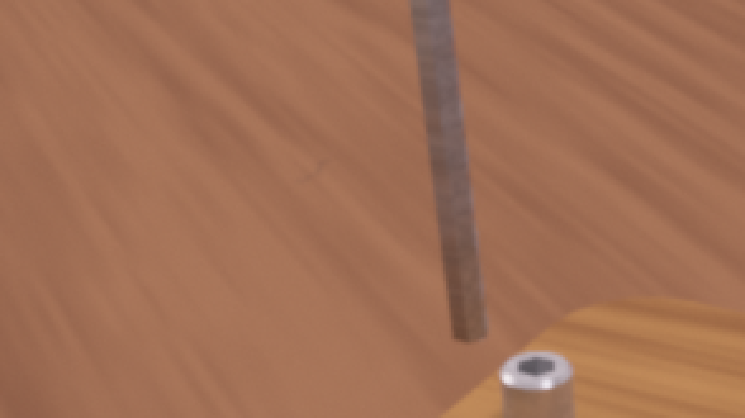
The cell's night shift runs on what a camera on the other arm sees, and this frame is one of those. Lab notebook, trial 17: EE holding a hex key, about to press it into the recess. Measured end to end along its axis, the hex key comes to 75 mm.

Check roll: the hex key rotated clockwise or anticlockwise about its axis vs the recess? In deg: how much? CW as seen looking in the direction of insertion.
Hard to tell from this view: probably between 7.0° clockwise and 23.0° anticlockwise. I'd look again from closer, or from another side.
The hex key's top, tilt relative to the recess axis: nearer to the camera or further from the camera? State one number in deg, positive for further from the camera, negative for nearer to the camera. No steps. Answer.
-1.3
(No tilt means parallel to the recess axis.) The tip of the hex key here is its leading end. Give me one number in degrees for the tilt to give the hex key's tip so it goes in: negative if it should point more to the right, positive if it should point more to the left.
+2.5°
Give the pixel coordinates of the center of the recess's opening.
(536, 366)
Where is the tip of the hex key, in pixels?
(470, 335)
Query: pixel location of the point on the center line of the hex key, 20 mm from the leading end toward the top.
(442, 103)
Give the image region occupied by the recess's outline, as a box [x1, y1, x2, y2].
[517, 357, 554, 376]
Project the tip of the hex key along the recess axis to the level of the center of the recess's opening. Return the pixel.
(473, 371)
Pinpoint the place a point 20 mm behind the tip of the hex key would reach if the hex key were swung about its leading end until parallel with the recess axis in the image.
(453, 99)
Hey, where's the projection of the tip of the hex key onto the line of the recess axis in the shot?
(534, 330)
